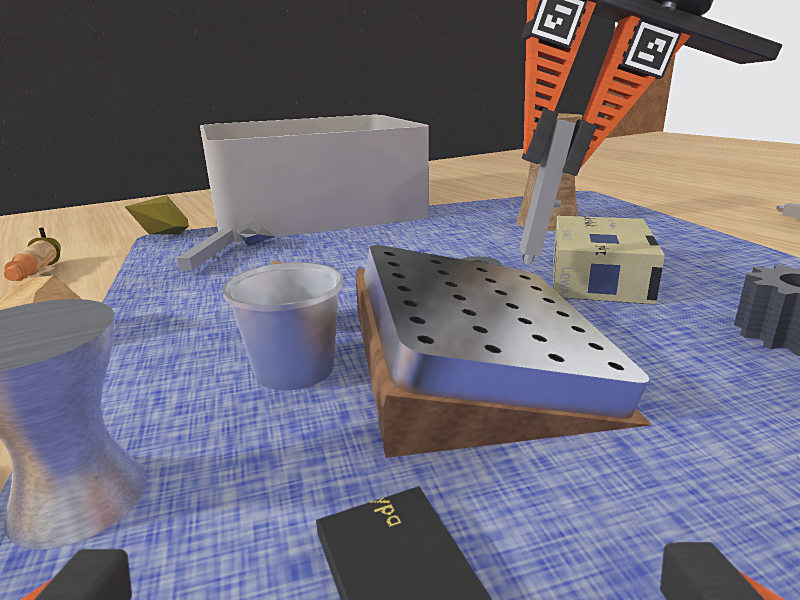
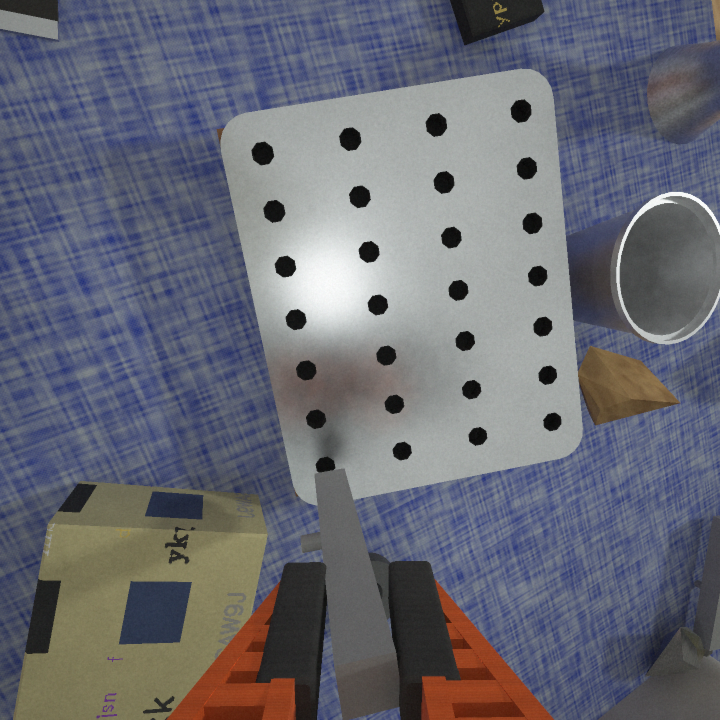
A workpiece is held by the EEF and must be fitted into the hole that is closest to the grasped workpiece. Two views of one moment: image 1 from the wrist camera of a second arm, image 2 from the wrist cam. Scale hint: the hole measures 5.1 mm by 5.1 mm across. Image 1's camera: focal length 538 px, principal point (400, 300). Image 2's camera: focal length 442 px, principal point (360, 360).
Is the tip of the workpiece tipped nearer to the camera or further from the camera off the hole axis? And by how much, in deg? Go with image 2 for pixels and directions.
further, 1°
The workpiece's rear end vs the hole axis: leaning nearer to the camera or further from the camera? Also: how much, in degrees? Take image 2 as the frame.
nearer, 1°
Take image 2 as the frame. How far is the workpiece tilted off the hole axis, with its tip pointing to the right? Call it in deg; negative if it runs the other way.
-4
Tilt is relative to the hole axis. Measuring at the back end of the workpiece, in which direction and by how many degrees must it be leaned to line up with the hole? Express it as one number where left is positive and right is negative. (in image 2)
+4°
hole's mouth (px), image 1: (525, 277)
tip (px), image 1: (526, 263)
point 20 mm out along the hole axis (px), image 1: (538, 235)
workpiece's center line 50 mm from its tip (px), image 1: (555, 151)
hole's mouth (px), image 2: (325, 466)
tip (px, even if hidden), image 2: (330, 477)
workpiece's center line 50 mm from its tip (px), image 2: (355, 614)
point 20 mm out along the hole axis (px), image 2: (325, 501)
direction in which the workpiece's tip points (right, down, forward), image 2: [-0.14, -0.14, 0.98]
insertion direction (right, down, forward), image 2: [-0.07, -0.17, 0.98]
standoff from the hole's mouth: 6.5 mm
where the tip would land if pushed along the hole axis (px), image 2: (329, 466)
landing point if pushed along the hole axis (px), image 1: (522, 276)
